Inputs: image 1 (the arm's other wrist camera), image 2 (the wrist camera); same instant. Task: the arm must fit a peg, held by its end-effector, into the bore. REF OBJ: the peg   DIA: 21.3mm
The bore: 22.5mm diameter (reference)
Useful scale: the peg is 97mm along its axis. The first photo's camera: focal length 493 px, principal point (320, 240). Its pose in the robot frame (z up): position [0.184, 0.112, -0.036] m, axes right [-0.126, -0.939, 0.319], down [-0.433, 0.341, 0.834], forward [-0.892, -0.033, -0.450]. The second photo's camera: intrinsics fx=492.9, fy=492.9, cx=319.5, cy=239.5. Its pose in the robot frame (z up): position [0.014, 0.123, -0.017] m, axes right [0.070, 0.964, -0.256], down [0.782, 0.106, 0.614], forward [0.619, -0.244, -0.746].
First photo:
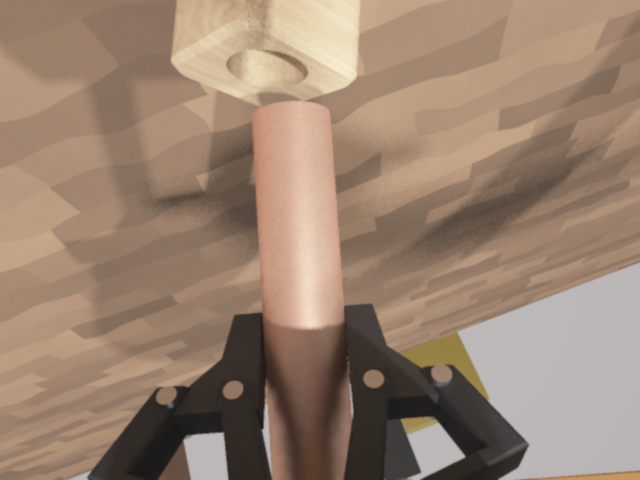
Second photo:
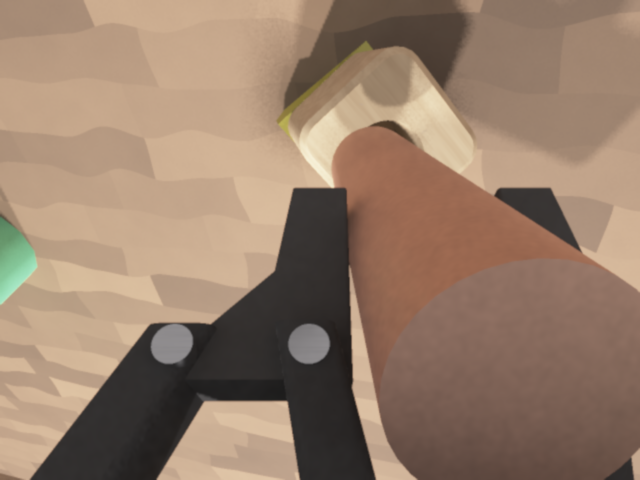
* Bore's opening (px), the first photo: (267, 69)
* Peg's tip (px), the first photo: (291, 116)
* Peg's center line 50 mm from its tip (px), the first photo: (302, 299)
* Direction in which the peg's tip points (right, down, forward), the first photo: [-0.07, -0.99, 0.10]
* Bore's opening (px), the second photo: (386, 160)
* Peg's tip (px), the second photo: (372, 168)
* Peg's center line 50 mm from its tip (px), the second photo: (407, 221)
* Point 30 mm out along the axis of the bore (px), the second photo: (421, 182)
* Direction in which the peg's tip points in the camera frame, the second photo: [-0.01, -0.31, 0.95]
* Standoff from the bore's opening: 13 mm
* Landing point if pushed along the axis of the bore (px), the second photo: (361, 159)
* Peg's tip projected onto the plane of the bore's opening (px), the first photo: (294, 71)
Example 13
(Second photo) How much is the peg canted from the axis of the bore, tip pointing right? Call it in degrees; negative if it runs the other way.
7.1
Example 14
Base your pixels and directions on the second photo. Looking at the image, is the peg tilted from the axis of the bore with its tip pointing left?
No
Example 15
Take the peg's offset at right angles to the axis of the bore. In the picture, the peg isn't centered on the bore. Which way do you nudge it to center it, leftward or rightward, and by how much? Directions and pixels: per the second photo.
Rightward, 7 mm
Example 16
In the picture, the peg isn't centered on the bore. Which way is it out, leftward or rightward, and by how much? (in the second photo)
Leftward, 7 mm
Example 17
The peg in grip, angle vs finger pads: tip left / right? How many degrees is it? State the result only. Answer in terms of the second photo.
Left, 0.8°
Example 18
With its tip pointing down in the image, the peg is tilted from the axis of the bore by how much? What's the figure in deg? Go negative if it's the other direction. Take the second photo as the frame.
0.9
